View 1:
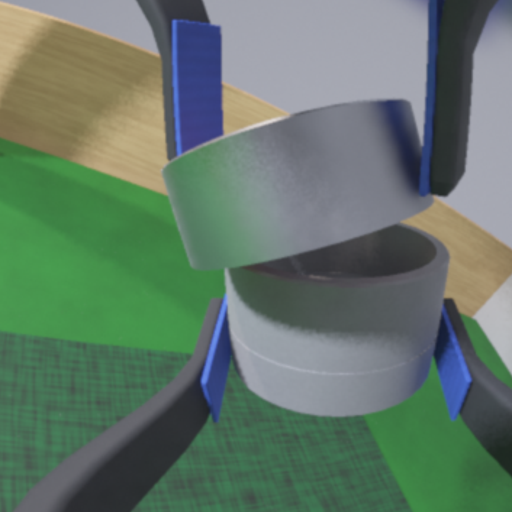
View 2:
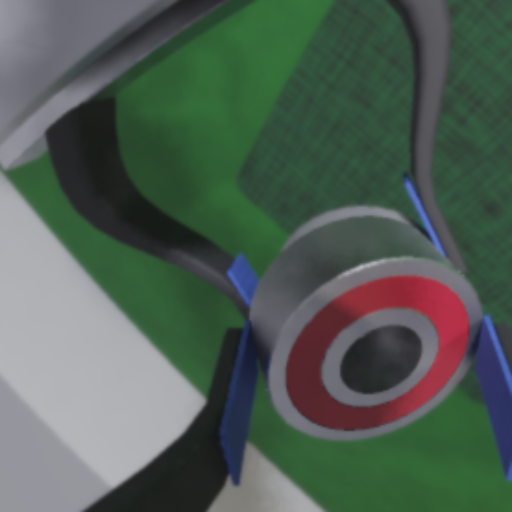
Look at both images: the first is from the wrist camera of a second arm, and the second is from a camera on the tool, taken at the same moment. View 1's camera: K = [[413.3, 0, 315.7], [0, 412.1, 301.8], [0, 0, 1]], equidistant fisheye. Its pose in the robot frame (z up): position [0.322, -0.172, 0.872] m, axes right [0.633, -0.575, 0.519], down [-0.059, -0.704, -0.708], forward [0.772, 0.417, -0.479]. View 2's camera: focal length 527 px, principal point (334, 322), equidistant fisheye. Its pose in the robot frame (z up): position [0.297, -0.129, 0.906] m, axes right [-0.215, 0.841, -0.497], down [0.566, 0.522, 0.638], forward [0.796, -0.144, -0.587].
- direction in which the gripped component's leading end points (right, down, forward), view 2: [-0.31, -0.57, 0.76]
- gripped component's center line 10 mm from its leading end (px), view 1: (292, 158)
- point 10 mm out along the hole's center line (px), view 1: (339, 185)
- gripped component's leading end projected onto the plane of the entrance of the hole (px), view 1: (310, 269)
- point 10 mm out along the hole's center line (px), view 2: (366, 388)
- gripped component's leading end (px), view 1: (310, 226)
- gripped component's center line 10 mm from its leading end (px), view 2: (373, 346)

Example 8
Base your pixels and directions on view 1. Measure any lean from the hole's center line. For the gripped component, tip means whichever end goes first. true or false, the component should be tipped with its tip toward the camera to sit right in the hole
false

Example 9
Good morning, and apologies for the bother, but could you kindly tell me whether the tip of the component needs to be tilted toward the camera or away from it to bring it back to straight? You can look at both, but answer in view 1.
Away

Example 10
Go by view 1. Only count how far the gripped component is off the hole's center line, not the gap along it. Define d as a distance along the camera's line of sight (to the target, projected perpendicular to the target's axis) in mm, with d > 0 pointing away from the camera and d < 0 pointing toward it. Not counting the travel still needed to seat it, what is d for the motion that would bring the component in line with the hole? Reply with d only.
15.0

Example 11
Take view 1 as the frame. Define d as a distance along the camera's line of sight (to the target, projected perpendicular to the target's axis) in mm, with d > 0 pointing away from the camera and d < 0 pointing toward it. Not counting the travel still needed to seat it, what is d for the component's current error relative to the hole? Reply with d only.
-15.0
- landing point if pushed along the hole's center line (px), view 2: (351, 288)

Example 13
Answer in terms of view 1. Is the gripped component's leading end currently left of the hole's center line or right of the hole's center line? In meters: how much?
left, 0.0043 m
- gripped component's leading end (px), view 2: (352, 310)
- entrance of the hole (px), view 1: (337, 239)
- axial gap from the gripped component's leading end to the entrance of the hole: 0.0065 m
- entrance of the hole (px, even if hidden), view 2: (364, 352)
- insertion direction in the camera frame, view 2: [0.01, -0.62, 0.79]
